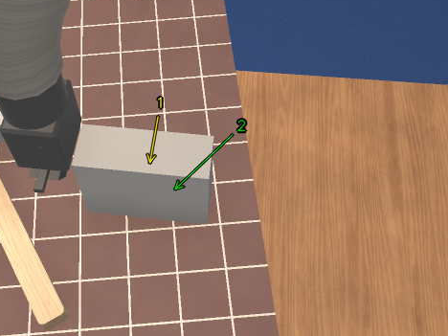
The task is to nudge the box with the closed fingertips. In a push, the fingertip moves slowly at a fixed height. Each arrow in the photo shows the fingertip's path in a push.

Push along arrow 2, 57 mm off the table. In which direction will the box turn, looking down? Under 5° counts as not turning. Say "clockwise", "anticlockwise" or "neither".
clockwise
